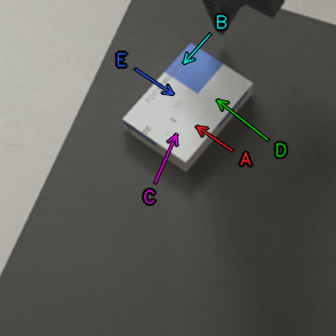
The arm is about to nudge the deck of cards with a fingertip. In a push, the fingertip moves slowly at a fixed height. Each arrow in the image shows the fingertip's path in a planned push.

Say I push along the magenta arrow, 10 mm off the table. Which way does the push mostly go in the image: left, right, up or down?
up

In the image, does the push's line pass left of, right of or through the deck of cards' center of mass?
Through it

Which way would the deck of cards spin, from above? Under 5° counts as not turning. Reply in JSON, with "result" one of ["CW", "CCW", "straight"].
{"result": "straight"}
